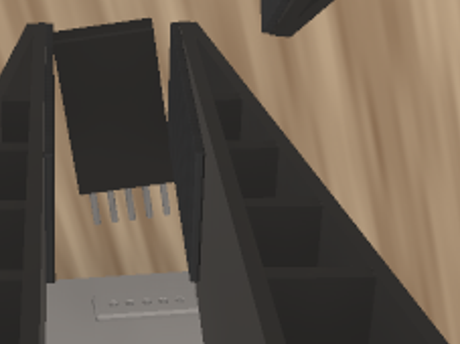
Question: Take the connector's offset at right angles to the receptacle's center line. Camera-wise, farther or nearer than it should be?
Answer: Nearer
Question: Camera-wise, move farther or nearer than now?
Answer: Farther
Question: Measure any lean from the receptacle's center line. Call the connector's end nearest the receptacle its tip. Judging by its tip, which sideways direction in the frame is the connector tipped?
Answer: Right
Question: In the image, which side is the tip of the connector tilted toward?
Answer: Right
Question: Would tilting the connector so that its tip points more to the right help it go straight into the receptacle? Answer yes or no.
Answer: no
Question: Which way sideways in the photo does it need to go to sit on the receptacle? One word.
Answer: right
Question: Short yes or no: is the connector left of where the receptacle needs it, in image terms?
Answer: Yes
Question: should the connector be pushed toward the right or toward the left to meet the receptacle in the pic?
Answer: toward the right
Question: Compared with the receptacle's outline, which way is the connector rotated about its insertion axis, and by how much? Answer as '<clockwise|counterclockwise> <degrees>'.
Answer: clockwise 5
